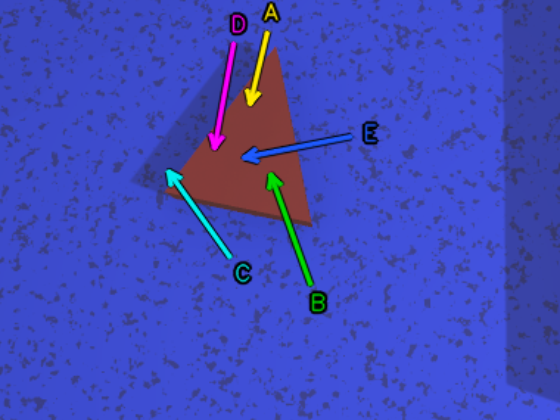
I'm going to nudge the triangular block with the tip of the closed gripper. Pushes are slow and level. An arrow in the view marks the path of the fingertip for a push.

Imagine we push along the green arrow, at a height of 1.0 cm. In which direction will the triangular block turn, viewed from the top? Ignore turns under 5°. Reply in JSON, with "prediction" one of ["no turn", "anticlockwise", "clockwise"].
{"prediction": "anticlockwise"}
